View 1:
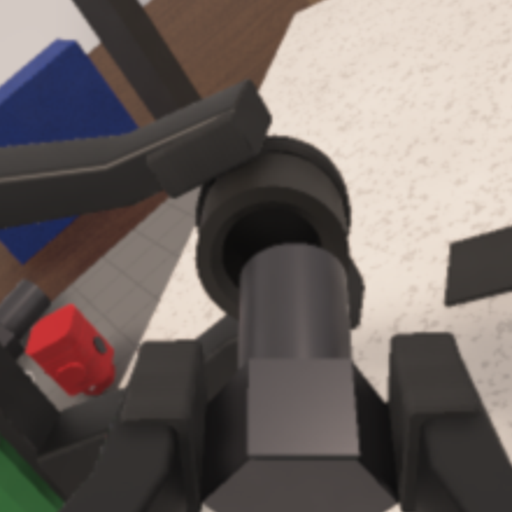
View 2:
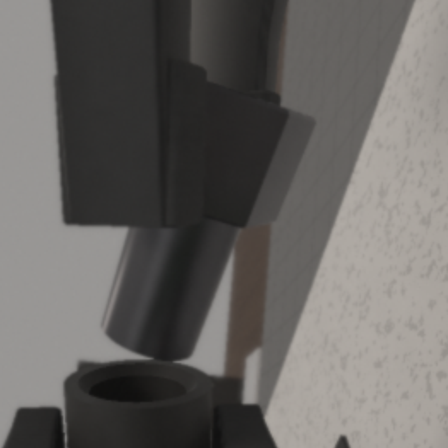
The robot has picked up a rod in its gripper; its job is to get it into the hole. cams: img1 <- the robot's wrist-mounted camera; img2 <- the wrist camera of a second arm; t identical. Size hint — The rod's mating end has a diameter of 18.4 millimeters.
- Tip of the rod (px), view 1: (292, 282)
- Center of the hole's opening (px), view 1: (272, 260)
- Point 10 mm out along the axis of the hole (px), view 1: (271, 286)
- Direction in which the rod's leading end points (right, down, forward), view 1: [0.02, -0.80, 0.60]
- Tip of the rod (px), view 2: (147, 336)
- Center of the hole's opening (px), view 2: (137, 381)
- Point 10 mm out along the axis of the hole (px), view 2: (136, 329)
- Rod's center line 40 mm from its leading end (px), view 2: (224, 108)
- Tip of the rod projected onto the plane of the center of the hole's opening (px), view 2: (148, 375)
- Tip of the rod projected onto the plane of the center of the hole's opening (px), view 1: (292, 262)
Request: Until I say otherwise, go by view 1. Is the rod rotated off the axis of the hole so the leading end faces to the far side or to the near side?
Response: Near side
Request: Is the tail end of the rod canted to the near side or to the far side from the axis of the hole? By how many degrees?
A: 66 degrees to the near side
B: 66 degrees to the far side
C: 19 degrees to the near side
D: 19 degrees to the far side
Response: D
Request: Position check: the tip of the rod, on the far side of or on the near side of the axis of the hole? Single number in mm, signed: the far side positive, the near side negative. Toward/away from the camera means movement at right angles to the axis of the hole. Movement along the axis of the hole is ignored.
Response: 0.4
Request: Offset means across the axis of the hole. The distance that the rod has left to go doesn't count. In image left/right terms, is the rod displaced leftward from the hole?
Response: No
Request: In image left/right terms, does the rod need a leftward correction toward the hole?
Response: Yes
